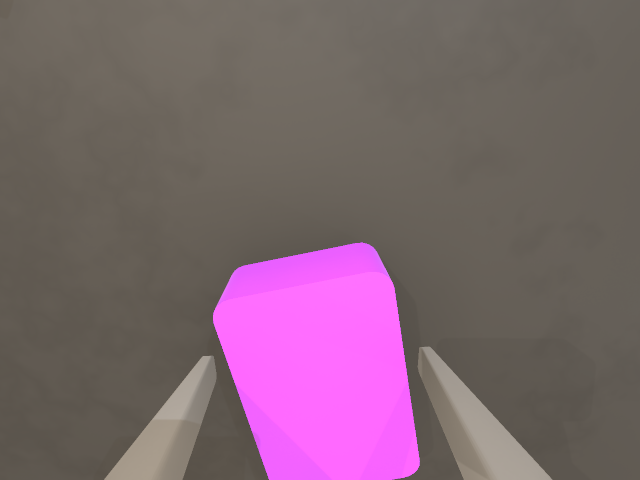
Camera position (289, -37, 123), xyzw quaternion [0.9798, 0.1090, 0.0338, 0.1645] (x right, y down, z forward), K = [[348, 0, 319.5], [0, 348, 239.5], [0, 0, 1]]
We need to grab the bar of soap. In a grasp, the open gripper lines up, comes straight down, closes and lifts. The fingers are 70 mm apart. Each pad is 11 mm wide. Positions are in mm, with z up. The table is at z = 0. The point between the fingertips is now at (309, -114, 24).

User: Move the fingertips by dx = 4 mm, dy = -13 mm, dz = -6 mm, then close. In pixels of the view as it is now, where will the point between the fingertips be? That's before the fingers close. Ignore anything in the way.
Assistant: (320, 382)

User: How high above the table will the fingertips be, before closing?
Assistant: 18 mm

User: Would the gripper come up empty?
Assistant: No.

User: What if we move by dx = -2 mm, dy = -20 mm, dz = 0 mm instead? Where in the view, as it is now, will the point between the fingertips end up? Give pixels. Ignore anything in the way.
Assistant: (300, 405)

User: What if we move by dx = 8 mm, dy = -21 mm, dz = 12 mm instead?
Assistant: (327, 440)

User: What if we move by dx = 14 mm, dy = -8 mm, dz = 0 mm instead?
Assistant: (349, 387)

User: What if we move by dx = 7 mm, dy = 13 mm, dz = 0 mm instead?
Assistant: (346, 333)
